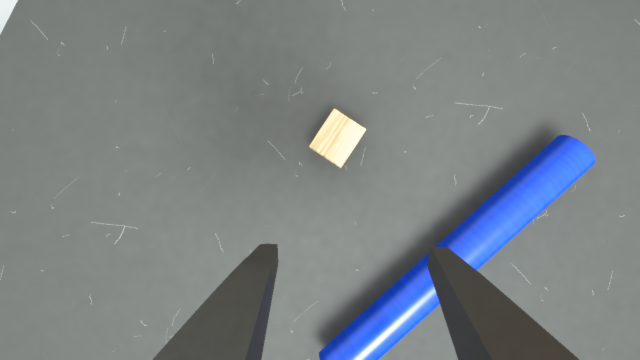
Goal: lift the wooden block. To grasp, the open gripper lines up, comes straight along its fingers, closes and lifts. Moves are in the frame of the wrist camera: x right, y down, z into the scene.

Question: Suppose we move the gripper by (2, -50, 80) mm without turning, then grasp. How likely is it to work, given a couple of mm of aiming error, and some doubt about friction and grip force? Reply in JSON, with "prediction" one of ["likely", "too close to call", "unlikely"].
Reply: {"prediction": "too close to call"}
